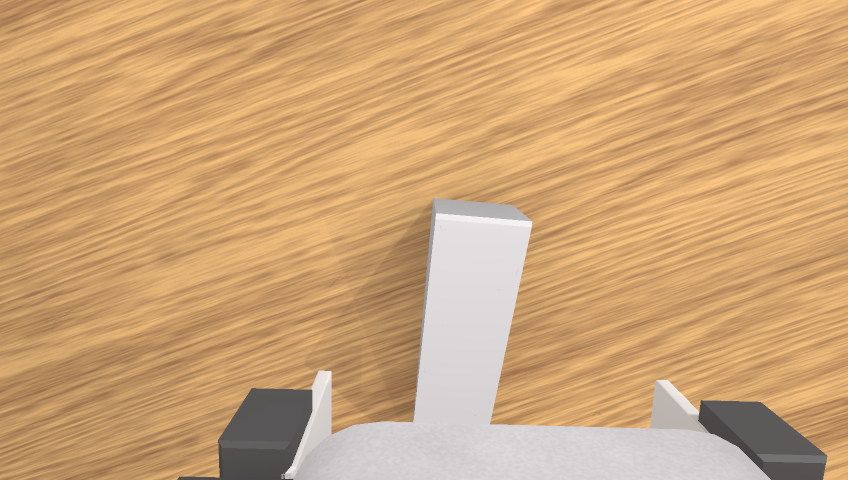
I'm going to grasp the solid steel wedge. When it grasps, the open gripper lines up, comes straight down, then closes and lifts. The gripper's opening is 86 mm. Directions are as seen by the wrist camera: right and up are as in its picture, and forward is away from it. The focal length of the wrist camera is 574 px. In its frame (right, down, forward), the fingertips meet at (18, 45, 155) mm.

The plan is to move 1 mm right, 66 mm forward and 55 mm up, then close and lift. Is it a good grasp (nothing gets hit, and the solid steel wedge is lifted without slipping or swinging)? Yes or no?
Yes
